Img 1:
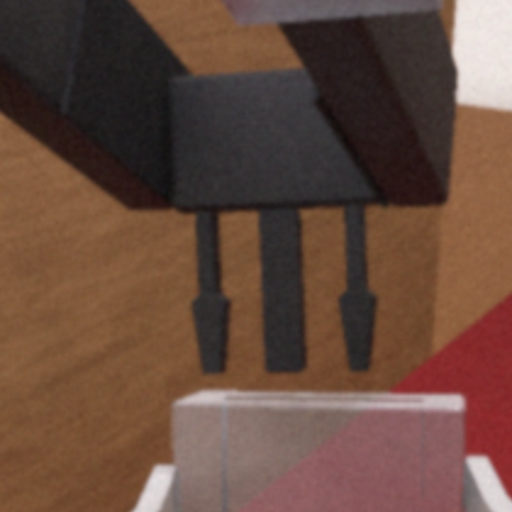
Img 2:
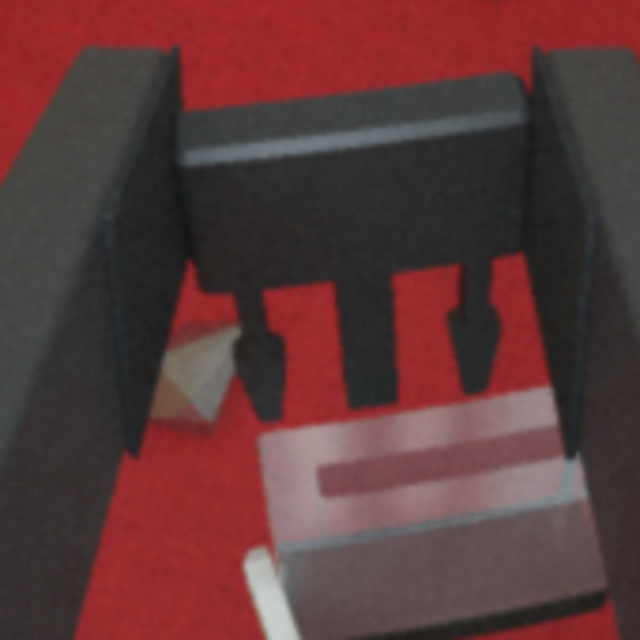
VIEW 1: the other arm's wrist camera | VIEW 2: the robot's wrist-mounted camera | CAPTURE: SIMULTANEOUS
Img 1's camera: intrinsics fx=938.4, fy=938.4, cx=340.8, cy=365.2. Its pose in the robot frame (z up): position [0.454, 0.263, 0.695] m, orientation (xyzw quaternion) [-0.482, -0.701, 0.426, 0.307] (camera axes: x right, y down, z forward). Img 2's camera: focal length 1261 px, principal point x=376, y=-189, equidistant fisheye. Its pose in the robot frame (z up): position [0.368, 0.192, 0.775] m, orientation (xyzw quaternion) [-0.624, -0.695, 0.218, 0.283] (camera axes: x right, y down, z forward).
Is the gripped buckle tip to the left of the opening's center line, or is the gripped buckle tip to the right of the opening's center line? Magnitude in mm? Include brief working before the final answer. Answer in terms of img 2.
Tip at x=371, y=394, opening at x=448, y=461
Gap along the axis ≈ 3.4 mm
Pushed straight in, it lands at x=371, y=410
Its miss has a component of 77.5 px left
Scale that way ≈ 8.32 px/mm
Offset = 77.5 / 8.32 = 9.3 mm
=> left, 9.3 mm
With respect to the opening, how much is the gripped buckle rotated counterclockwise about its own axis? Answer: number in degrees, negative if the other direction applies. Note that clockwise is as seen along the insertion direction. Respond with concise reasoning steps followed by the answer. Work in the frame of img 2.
Across its tip, its midline runs from x=256, y=409 to x=484, y=377
Matched to the opening, that would run from x=257, y=412 to x=483, y=374
So it's rolled about 2° clockwise
=> -2
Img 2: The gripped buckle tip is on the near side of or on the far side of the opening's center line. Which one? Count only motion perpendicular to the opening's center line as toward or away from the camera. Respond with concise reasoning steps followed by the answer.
Img 2: tip at x=371, y=394, opening at x=448, y=461
Img 1: tip at x=286, y=371, opening at x=322, y=399
Let g be the gap along the axis, d the offset away from img 2's camera, and s the offset to the right in img 2
s ≈ -9.3 mm
In img 2 it looks 7.8 mm out along the axis: 0.54 g + 0.84 d + 0.05 s = 7.8
In img 1 it looks 4.6 mm out along the axis: 0.99 g + 0.11 d - 0.04 s = 4.6
Solving: g = 3.4 mm, d = 7.6 mm
=> far side
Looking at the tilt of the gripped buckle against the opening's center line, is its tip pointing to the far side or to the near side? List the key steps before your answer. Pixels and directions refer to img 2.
If it were straight, the gripped buckle would be seen about 36° from end-on
It's seen about 34° from end-on
Its tail end leans 36 - 34 = 2° to the near side, so its tip points to the far side
=> far side
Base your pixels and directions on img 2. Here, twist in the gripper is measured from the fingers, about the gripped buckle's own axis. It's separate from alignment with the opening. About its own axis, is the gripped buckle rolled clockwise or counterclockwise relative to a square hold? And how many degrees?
counterclockwise, 8°
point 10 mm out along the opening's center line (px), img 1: x=322, y=334
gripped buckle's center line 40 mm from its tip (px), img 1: x=276, y=125
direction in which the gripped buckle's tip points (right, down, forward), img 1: [0.03, 0.99, 0.10]
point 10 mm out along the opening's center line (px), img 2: x=451, y=415
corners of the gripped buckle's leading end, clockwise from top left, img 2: x=255, y=394, x=481, y=363, x=488, y=392, x=258, y=424
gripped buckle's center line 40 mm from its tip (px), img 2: x=354, y=171
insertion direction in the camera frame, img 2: [0.01, 0.88, 0.47]
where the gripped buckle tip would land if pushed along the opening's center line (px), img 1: x=286, y=391
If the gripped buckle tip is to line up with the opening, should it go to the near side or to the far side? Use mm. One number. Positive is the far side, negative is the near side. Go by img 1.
-10.5
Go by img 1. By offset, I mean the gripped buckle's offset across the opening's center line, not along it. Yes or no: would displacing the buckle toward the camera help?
Yes
